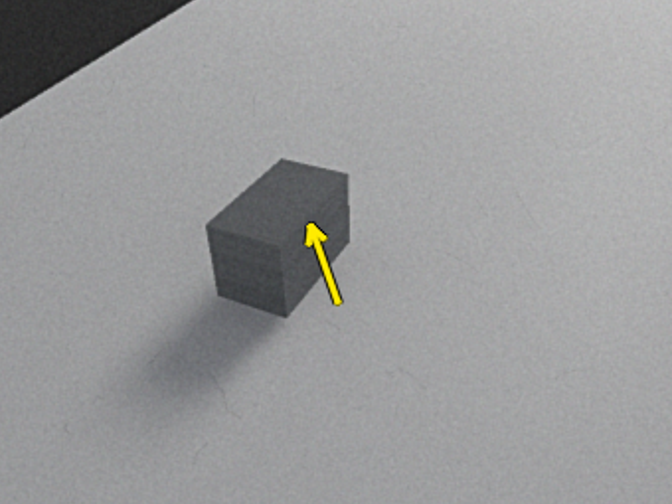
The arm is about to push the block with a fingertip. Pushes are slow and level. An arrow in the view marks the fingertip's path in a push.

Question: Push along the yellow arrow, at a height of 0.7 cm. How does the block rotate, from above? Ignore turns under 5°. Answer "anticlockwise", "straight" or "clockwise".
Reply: anticlockwise
